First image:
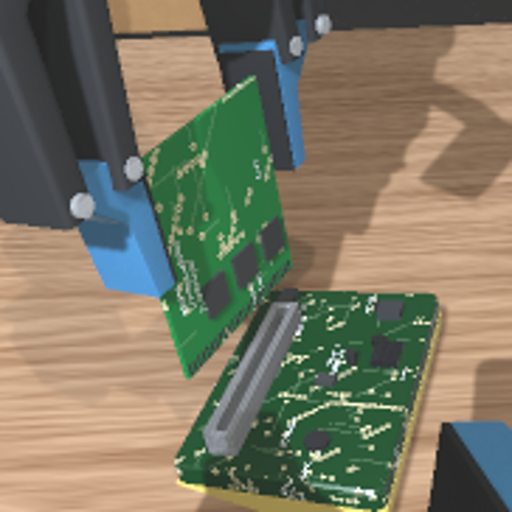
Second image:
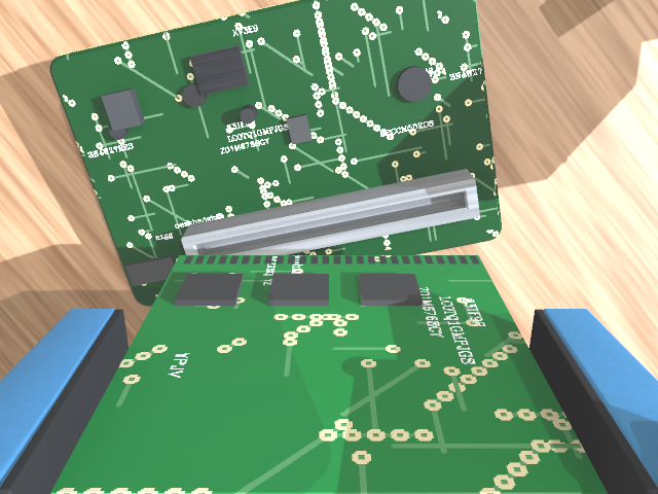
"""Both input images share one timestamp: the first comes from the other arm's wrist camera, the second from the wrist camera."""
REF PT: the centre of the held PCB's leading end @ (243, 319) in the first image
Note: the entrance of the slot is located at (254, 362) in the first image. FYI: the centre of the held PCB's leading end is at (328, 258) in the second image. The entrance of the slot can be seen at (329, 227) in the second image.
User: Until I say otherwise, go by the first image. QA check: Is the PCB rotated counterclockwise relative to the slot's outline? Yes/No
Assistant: No
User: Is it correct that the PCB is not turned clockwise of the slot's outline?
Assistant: No
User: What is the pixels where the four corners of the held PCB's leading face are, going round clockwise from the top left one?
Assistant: (287, 268), (292, 268), (192, 378), (186, 377)
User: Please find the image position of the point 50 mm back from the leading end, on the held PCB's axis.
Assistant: (199, 147)
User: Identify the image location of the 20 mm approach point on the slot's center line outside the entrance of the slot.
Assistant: (240, 304)
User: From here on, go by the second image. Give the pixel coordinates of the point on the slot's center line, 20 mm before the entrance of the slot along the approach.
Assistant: (329, 269)
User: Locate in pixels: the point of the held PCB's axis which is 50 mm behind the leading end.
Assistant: (328, 452)
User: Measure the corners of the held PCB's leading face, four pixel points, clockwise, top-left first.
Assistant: (183, 254), (474, 254), (473, 263), (184, 263)
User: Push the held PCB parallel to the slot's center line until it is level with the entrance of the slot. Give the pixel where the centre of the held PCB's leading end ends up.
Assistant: (328, 228)
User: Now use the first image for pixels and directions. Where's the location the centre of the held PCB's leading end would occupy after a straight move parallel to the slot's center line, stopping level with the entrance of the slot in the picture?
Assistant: (253, 362)
